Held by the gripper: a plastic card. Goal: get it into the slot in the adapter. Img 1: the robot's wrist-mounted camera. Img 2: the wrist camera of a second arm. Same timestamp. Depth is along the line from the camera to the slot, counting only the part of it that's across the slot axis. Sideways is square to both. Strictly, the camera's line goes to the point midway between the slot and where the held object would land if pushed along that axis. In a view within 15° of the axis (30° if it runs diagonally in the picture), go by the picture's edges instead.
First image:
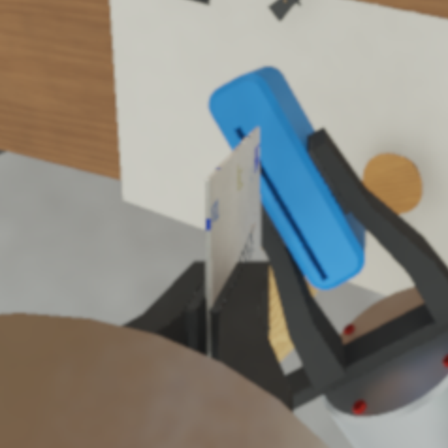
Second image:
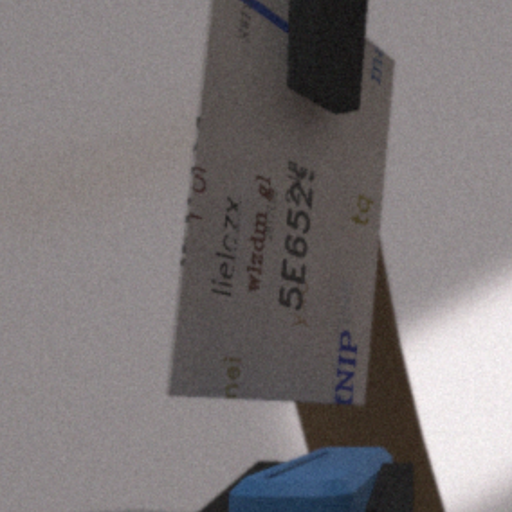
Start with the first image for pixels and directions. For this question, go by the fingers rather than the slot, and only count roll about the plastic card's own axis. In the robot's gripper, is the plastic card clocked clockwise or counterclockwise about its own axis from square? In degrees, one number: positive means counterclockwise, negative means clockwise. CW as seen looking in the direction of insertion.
0

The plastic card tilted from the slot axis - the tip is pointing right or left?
left

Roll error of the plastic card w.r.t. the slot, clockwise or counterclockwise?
clockwise

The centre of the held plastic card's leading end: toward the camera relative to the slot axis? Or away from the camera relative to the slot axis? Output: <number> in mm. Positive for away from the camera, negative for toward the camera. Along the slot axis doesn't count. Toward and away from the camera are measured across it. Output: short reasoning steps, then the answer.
The first image: tip at [258, 218], slot at [282, 205]
The second image: tip at [281, 401], slot at [302, 461]
Let g be the gap along the axis, d the offset away from the first image's camera, and s the offset to the right in the first image
s ≈ -4.3 mm
In the first image it looks 6.2 mm out along the axis: 0.28 g + 0.96 d + 0.03 s = 6.2
In the second image it looks 12.4 mm out along the axis: 1.0 g - 0.03 d - 0.09 s = 12.4
Solving: g = 12.1 mm, d = 3.1 mm
=> 3.1

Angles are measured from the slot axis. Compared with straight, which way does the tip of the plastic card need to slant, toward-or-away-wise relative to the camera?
Toward the camera

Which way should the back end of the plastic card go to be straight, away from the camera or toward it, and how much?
Away from the camera, 3 degrees.
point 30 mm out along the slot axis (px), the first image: [268, 233]
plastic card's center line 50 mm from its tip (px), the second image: [305, 163]
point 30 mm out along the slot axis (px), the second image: [306, 313]
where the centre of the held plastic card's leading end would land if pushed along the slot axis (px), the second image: [280, 460]
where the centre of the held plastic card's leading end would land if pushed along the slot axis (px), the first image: [265, 207]

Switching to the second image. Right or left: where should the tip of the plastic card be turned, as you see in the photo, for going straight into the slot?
right

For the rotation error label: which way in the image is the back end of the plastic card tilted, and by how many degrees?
Right, 4°

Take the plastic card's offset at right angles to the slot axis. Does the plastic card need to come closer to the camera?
Yes.

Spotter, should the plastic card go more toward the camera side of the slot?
Yes
